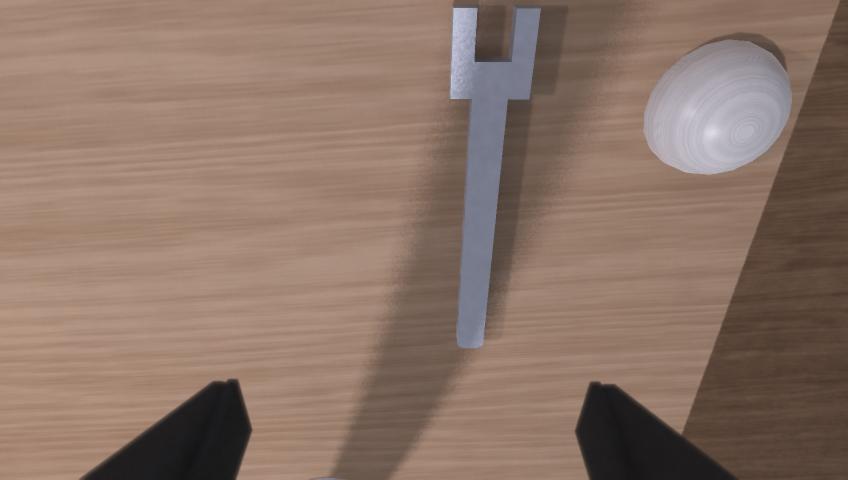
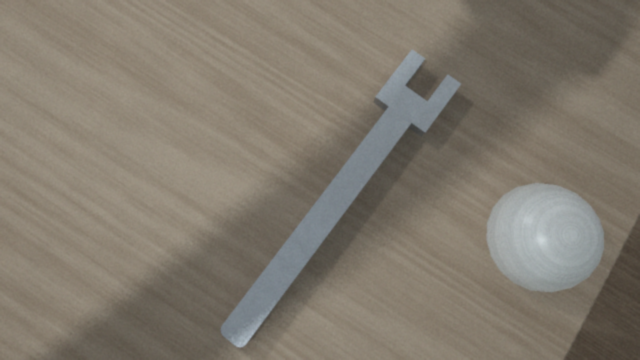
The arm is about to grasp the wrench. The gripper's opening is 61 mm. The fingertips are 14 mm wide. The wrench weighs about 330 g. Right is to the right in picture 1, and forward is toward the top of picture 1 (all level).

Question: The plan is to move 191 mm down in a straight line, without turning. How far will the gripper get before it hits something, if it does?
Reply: About 176 mm
